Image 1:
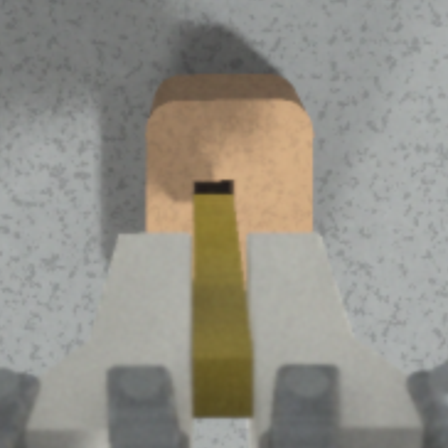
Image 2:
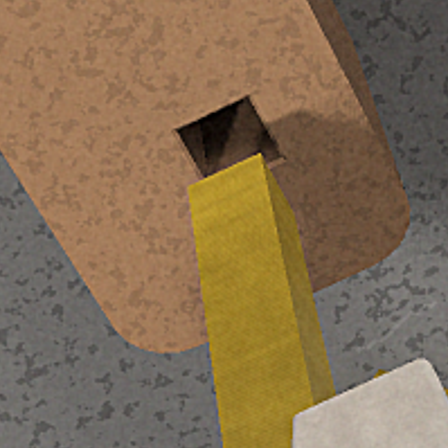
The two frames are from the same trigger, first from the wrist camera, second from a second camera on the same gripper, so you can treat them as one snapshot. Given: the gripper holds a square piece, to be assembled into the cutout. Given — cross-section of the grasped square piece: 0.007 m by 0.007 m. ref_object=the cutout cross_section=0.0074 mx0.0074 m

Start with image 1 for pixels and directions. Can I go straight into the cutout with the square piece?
Yes. It's lined up and straight, so guide it straight in.
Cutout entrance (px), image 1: (213, 200)
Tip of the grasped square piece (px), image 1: (213, 213)
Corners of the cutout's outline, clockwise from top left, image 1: (193, 180), (233, 180), (233, 219), (194, 219)
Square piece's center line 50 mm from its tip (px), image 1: (219, 317)
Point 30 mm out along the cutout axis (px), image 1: (215, 249)
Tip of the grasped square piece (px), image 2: (241, 200)
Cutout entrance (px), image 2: (229, 145)
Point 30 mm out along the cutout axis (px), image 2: (266, 339)
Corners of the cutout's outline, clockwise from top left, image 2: (176, 132), (248, 98), (282, 159), (211, 192)
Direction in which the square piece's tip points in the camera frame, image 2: [-0.14, -0.44, 0.89]
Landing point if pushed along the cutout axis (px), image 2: (230, 145)
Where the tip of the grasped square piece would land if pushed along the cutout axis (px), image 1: (213, 199)
